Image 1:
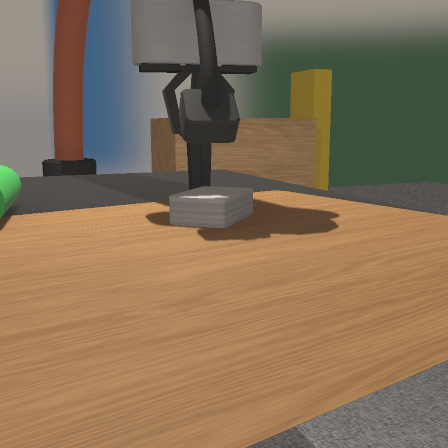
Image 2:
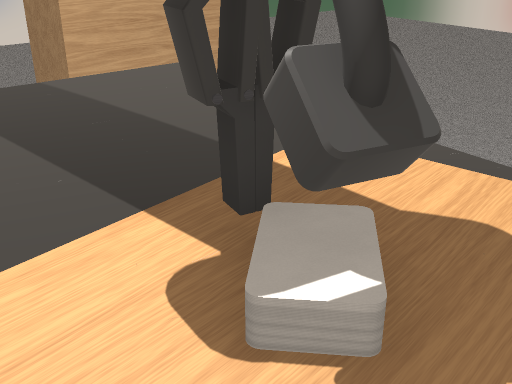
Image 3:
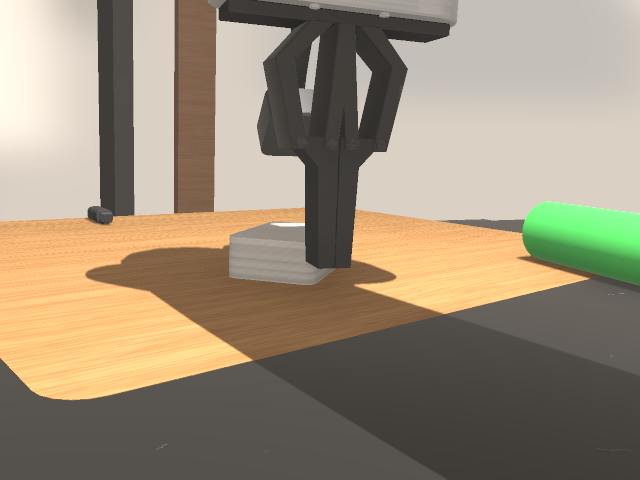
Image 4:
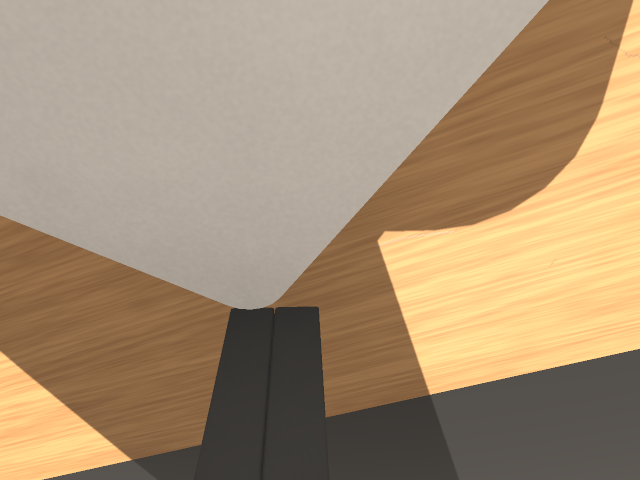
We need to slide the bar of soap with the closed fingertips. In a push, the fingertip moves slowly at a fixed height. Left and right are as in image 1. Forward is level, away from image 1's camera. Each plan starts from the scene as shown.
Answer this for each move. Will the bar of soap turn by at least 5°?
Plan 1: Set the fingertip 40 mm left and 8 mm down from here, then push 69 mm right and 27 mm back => Yes.
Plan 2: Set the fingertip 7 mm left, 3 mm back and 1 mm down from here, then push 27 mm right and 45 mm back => Yes.
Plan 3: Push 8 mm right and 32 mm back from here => No.
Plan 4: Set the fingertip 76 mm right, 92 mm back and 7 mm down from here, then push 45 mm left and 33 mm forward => Yes.
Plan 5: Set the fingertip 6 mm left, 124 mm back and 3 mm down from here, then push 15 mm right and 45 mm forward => No.
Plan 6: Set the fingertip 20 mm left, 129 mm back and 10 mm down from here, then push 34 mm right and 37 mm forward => Yes.
